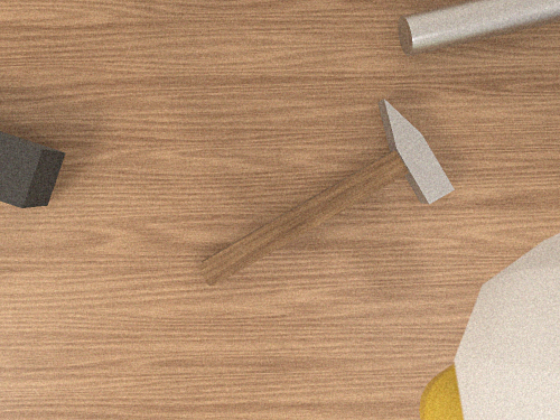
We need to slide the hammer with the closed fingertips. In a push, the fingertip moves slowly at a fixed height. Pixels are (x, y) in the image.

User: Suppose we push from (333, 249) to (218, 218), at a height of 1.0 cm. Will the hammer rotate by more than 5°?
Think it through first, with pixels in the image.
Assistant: In the image, it goes mostly left.
The center of mass is at (401, 165).
The push's line passes below the center of mass.
Pushing left, below the center of mass, turns it clockwise.
Answer: Yes
